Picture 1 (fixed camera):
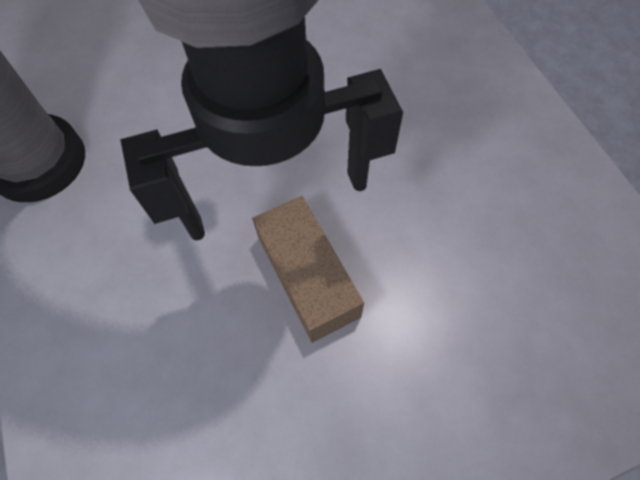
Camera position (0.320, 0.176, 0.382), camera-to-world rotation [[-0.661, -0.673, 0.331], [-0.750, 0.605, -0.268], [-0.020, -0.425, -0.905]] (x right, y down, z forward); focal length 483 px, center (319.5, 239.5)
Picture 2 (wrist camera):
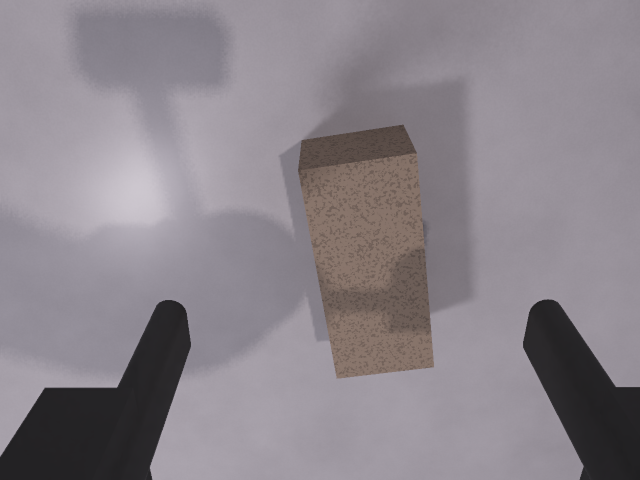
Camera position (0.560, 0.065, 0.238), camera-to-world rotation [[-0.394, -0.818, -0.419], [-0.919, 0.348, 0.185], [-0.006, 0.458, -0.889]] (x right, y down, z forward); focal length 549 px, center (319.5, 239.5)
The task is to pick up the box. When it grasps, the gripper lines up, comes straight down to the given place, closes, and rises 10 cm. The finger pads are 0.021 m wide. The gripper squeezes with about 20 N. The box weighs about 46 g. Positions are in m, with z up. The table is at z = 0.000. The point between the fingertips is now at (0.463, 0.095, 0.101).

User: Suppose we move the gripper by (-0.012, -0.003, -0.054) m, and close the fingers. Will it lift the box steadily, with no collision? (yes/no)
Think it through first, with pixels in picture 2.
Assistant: Open fingertips: (238, 266) and (496, 266)
Their height above the table: 0.047 m
Way in: clear.
Between the pads: nothing. They close 0.007 m short of it.
Answer: no

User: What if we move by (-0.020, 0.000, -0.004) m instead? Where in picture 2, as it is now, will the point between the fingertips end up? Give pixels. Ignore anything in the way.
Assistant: (378, 365)

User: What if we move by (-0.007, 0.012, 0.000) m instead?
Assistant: (330, 357)

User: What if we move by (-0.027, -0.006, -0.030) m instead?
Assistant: (392, 327)

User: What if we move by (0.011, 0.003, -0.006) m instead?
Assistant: (334, 291)

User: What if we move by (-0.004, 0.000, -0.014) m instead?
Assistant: (358, 311)

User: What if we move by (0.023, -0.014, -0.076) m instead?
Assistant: (357, 163)

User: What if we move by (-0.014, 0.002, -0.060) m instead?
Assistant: (357, 266)
